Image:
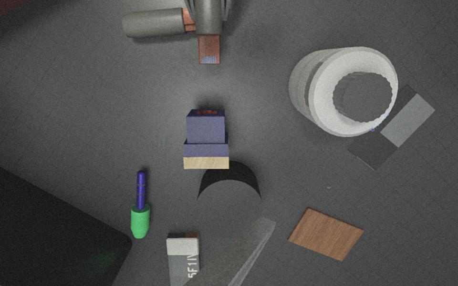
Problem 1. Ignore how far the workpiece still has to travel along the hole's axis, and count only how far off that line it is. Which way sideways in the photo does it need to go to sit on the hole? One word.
left
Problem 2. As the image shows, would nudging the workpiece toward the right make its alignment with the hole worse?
Yes
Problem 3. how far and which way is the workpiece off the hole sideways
2.5 mm right
